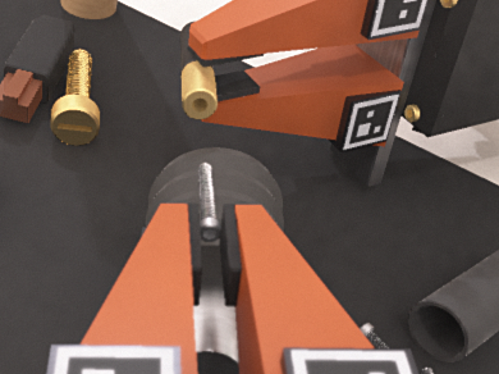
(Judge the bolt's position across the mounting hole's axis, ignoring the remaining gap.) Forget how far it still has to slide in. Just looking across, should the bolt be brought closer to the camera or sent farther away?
farther away
